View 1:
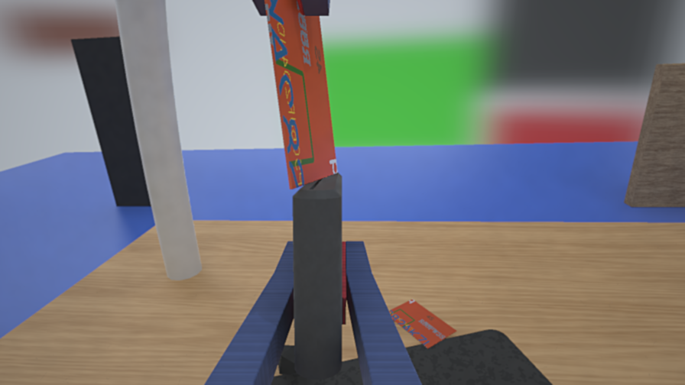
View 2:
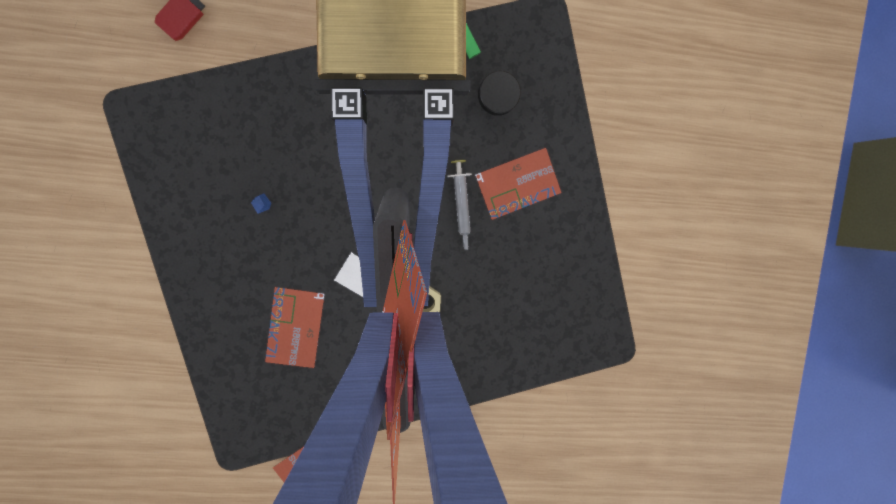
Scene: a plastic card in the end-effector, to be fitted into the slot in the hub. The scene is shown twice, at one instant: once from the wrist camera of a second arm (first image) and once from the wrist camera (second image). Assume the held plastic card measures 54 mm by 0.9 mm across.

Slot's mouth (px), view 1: (317, 182)
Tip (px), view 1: (318, 179)
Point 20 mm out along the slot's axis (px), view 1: (316, 129)
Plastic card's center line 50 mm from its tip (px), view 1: (301, 40)
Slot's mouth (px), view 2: (394, 278)
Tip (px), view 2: (392, 272)
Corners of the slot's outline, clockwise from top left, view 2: (391, 227), (393, 227), (397, 325), (394, 326)
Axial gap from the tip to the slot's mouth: 1.5 mm
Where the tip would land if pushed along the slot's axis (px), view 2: (392, 271)
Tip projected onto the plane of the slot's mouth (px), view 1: (318, 183)
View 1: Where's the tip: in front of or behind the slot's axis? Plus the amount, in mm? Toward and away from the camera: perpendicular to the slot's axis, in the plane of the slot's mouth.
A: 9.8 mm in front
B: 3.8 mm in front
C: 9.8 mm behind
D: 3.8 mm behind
B
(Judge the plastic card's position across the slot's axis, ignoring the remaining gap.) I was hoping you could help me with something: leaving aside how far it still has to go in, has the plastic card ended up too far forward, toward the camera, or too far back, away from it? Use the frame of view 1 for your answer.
forward
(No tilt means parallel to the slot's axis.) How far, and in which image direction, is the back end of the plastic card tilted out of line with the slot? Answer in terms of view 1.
7° to the left
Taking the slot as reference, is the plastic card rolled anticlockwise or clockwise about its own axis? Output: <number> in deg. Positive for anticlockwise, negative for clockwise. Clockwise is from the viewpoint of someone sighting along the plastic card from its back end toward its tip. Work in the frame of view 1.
-14
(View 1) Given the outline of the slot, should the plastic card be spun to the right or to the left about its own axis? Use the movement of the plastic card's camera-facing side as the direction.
Right
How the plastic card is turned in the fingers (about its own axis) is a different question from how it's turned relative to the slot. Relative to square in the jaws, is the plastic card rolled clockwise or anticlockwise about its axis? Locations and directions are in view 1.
Clockwise
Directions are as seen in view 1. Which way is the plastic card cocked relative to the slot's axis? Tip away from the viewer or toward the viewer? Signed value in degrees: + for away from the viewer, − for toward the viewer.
+1
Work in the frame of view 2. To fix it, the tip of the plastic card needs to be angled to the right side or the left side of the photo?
It needs to be angled to the right side.
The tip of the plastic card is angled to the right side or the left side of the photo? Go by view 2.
It is angled to the left side.
